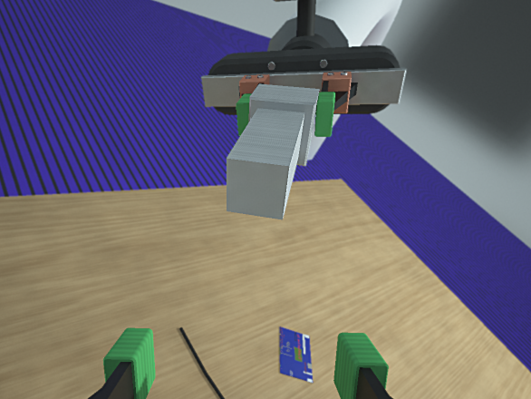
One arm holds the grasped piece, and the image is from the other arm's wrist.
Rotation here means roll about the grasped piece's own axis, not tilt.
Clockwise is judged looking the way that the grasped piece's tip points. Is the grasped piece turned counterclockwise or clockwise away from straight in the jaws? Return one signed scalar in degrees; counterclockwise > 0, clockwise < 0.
6
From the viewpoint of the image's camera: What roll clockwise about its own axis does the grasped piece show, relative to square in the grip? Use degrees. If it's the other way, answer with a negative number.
6
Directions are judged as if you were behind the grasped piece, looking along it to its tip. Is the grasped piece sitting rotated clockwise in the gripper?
no
